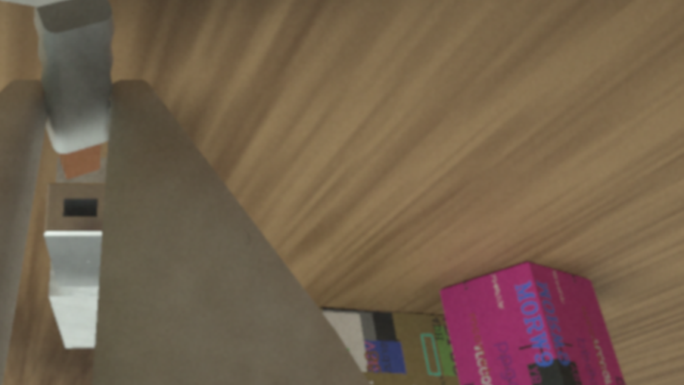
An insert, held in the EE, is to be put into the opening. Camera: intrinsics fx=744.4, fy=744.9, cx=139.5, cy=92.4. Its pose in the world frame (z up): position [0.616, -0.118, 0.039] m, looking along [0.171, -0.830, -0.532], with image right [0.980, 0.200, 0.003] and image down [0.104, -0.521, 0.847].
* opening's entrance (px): [80, 207]
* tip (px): [80, 167]
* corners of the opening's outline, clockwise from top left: [63, 198], [97, 198], [97, 216], [62, 216]
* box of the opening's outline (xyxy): [62, 198, 97, 216]
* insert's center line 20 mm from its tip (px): [77, 89]
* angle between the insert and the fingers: 62°
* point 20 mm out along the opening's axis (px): [70, 143]
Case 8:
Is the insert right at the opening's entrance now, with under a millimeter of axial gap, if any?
no
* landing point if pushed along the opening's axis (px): [84, 199]
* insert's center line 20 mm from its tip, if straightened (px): [69, 89]
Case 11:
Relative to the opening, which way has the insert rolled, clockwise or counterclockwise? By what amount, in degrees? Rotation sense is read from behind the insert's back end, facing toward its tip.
counterclockwise, 20°
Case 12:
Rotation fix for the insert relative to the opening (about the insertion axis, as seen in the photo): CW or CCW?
CW
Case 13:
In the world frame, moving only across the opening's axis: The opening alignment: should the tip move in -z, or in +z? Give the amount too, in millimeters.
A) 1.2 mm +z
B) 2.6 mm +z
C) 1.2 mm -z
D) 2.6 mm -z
A
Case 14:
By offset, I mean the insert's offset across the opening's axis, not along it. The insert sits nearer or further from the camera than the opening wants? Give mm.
Further, 1.1 mm.
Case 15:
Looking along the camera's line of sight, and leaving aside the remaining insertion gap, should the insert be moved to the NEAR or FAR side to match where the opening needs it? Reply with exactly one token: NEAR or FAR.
NEAR
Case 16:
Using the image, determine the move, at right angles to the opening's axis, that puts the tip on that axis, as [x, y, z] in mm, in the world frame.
[-0.6, -0.1, 1.2]
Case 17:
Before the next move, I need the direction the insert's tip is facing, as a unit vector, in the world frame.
[0.15, -0.99, 0.00]
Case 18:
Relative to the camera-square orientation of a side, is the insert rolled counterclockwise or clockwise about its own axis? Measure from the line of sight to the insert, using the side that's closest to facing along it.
counterclockwise
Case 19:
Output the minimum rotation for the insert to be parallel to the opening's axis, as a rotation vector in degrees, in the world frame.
[0, 0, 2]
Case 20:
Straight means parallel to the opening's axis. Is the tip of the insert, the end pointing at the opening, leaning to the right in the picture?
No
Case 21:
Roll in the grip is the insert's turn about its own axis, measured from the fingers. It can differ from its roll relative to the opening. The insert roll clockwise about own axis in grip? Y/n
no
